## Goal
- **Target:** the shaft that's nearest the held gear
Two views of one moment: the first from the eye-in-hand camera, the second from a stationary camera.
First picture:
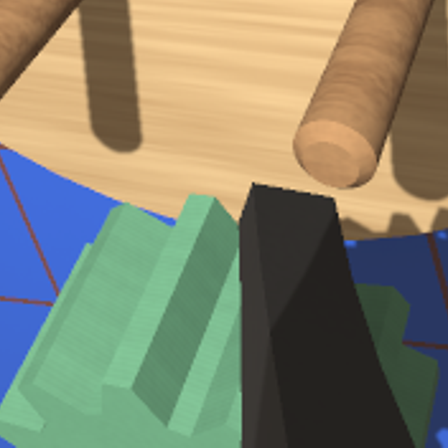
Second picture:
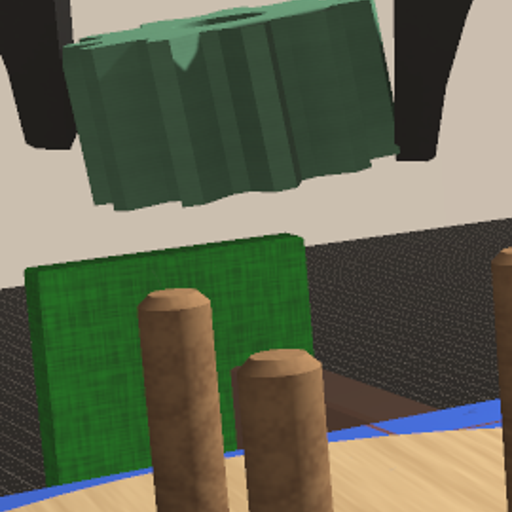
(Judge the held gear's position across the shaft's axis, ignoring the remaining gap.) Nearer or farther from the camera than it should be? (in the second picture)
farther
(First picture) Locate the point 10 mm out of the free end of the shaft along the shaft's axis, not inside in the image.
(302, 235)
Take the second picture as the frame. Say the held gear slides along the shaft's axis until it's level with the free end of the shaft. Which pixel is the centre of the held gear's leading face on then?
(266, 353)
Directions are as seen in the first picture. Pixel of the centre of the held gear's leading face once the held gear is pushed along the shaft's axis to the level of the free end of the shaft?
(315, 168)
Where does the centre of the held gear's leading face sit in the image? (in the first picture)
(253, 321)
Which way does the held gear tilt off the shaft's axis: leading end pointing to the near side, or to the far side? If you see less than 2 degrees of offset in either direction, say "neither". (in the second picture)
neither
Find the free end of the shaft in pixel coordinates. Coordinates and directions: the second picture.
(278, 354)
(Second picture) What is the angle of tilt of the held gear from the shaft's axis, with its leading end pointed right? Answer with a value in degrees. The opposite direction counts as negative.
6.7
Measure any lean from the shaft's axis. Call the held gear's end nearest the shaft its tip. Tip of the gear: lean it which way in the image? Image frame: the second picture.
Left
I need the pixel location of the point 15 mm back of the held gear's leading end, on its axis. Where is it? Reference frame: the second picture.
(223, 40)
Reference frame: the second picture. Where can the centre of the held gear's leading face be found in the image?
(251, 174)
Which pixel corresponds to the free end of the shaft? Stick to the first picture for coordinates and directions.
(330, 164)
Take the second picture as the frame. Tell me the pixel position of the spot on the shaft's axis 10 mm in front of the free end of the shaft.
(270, 266)
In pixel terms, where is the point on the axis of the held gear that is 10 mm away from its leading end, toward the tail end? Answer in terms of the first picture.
(214, 427)
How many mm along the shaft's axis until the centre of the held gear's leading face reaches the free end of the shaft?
20.2 mm
